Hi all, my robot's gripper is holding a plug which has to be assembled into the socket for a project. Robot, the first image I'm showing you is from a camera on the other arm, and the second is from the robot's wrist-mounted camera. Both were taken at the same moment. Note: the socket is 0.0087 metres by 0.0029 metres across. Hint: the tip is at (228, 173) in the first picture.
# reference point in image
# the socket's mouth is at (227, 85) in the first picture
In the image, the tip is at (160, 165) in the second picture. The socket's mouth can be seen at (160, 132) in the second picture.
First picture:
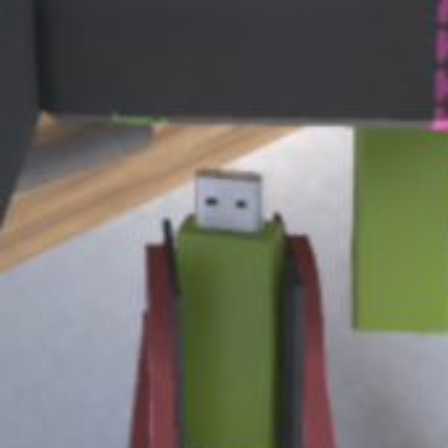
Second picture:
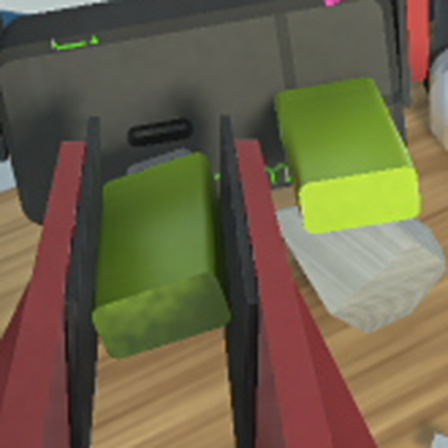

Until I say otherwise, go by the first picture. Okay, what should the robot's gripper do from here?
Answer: Twist the plug 10 deg clockwise, as seen from its tail end. Then guide it straight in.
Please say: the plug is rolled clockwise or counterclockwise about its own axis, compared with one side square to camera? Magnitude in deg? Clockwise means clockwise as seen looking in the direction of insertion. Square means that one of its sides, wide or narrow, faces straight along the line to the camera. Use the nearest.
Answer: 14 deg counterclockwise
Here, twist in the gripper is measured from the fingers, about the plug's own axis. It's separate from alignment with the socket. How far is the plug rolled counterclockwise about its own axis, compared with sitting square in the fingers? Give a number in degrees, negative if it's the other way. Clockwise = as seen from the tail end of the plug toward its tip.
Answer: 20
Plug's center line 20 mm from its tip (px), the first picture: (230, 322)
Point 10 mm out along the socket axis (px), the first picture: (228, 164)
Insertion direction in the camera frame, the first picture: [0.00, -0.96, -0.27]
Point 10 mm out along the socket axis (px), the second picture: (159, 162)
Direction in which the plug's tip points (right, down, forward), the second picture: [-0.01, -0.40, 0.92]
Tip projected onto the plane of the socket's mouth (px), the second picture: (160, 132)
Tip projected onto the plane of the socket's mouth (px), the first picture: (228, 85)
